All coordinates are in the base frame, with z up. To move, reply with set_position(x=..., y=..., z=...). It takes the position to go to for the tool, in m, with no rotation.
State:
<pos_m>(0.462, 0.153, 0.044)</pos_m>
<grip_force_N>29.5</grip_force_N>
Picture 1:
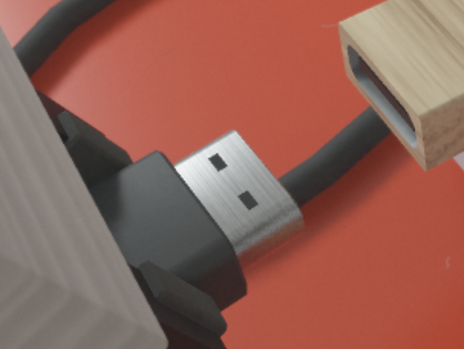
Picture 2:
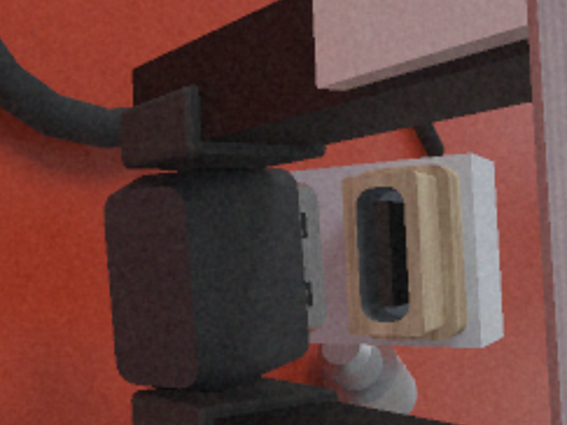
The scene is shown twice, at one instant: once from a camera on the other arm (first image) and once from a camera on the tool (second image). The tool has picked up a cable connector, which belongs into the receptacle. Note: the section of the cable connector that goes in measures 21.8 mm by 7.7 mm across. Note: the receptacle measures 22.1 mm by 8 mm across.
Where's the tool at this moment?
(0.462, 0.153, 0.044)
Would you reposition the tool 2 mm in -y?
set_position(x=0.462, y=0.151, z=0.044)
